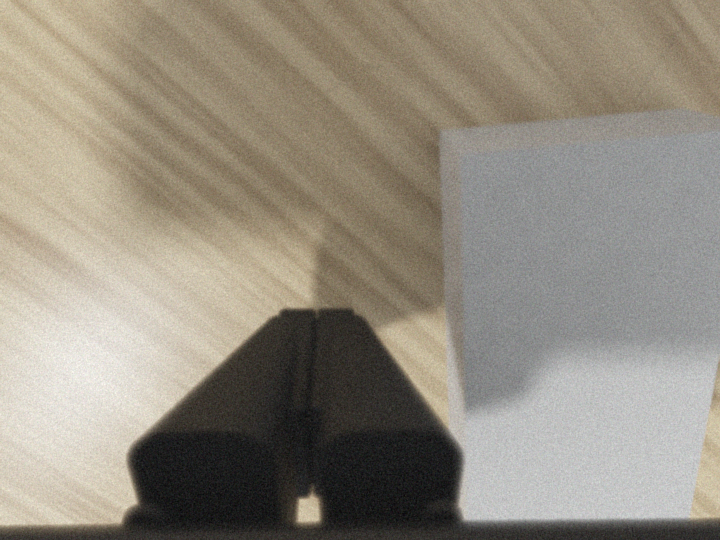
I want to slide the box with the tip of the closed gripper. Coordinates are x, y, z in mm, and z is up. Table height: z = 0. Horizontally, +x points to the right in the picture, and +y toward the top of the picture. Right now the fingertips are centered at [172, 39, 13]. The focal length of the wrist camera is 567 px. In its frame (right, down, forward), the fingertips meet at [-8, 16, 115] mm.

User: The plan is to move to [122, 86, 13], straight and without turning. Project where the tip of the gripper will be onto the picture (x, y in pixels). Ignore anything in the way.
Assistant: [15, 114]

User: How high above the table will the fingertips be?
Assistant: 13 mm

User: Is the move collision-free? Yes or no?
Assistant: Yes

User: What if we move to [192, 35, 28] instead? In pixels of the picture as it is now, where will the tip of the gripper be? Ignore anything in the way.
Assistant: [423, 411]

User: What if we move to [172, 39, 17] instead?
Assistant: [317, 360]
